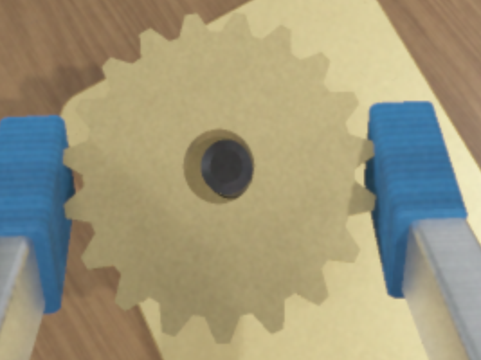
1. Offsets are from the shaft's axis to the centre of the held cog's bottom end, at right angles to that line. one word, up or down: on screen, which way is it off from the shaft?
down
